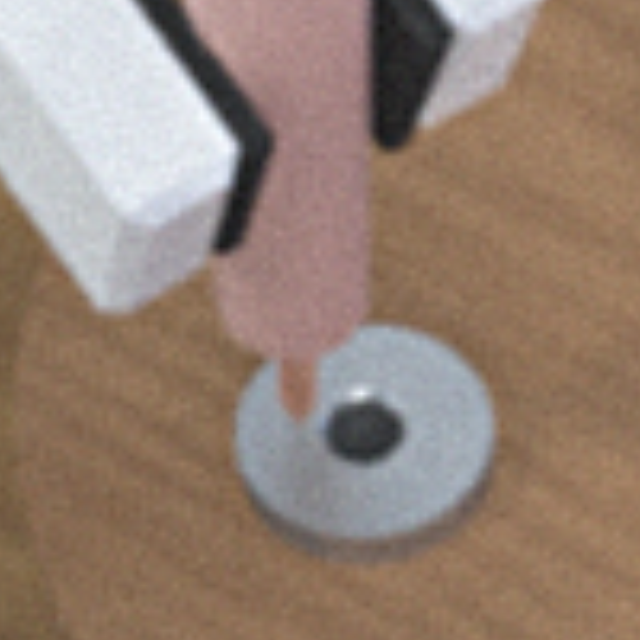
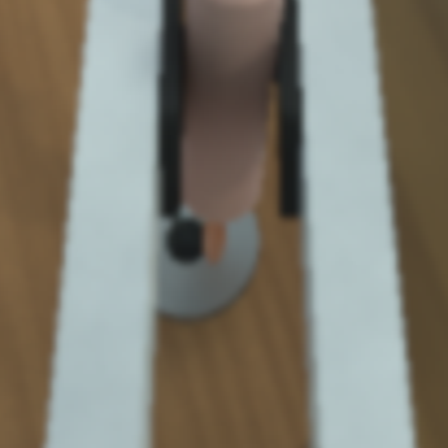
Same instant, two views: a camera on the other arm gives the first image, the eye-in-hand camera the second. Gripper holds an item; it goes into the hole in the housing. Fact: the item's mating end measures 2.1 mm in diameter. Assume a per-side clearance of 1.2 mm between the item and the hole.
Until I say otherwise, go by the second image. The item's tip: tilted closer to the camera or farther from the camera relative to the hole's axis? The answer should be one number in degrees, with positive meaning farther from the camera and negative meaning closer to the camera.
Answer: -11

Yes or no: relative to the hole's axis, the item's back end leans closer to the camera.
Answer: No

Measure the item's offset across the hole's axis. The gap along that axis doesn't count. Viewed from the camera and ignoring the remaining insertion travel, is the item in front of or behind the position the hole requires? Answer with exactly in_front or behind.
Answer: in_front

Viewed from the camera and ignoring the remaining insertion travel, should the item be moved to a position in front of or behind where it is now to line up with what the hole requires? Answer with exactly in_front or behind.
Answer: behind

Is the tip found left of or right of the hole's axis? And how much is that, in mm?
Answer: Right, 2.5 mm

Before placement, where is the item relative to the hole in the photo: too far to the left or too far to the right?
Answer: It's too far to the right.

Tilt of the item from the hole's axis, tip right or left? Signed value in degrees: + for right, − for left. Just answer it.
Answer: -3

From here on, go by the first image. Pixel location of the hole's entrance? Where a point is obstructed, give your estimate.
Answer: (364, 429)

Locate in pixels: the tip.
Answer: (300, 423)

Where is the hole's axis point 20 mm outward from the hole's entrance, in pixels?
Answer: (331, 200)

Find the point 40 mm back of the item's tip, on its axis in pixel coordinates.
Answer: (279, 43)

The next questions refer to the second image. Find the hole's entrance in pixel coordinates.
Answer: (187, 239)

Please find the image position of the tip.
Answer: (212, 264)

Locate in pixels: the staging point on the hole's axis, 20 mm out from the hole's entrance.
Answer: (183, 174)

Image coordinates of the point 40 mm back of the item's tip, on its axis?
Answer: (231, 39)

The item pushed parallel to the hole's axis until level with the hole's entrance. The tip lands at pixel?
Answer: (212, 265)

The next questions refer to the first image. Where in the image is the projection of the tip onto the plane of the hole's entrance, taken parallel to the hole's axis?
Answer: (300, 424)
